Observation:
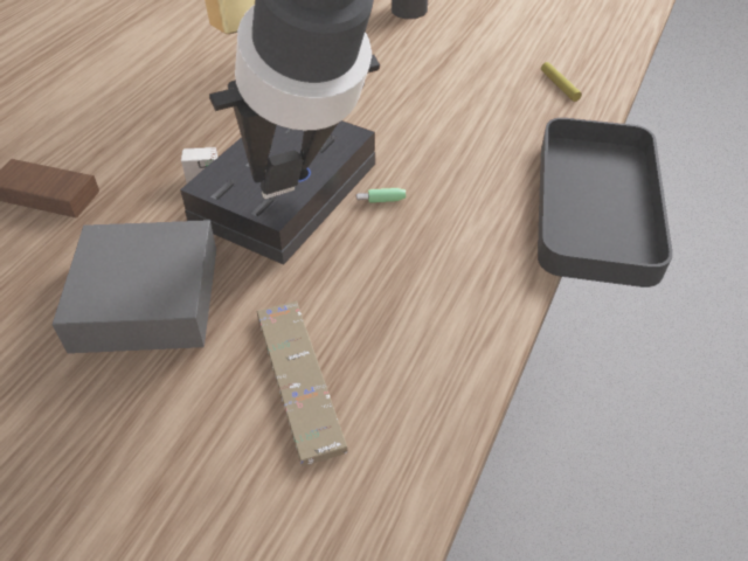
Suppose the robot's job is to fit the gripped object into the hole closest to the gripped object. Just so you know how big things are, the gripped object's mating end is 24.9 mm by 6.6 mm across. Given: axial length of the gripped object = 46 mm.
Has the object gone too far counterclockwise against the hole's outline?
No
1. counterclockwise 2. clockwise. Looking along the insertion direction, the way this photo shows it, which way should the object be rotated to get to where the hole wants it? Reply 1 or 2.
1
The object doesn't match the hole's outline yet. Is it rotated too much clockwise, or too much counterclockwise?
It's rotated too much clockwise.
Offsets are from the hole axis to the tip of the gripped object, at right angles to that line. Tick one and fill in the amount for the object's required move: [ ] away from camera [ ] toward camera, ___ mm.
Toward camera, 5.5 mm
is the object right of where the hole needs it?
yes
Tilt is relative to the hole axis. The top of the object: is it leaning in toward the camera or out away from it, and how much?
In toward the camera, 20 degrees
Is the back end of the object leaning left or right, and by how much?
Right, 9°
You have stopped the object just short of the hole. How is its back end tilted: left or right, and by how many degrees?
Right, 9°
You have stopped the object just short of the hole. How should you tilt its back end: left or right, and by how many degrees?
Left, 9°
